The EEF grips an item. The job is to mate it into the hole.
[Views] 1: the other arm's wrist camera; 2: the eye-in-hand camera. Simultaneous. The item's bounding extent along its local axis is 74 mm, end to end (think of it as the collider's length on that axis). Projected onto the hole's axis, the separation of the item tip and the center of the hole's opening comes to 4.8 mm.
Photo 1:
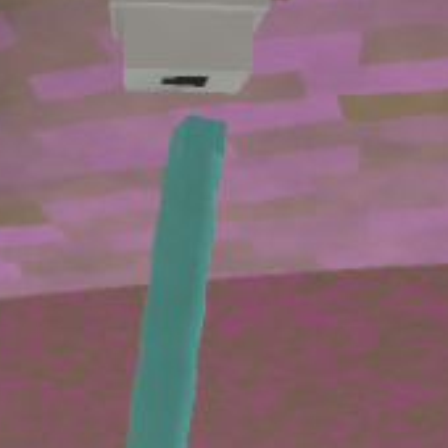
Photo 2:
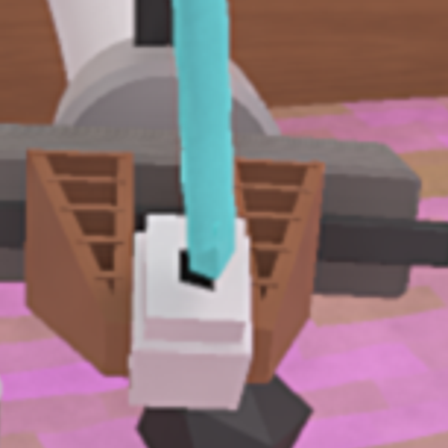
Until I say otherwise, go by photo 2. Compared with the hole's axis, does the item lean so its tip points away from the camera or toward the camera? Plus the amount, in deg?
21.2° toward
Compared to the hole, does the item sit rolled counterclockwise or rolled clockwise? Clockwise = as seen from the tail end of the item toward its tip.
clockwise
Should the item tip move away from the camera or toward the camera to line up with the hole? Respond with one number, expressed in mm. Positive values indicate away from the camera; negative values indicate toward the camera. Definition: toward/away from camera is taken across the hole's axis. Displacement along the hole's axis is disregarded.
2.2
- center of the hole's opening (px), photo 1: (184, 81)
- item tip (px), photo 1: (196, 127)
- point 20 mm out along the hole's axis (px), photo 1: (181, 262)
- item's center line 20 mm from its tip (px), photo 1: (175, 293)
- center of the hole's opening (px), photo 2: (196, 266)
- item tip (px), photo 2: (211, 263)
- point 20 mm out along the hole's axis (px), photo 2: (210, 175)
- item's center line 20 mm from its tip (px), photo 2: (205, 123)
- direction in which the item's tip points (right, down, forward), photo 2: [0.08, 0.75, 0.65]
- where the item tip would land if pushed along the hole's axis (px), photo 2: (208, 282)
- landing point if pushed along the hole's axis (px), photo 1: (197, 85)
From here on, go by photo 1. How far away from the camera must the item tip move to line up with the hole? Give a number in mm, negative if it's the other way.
-2.5
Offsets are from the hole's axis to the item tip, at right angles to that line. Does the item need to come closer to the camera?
Yes.
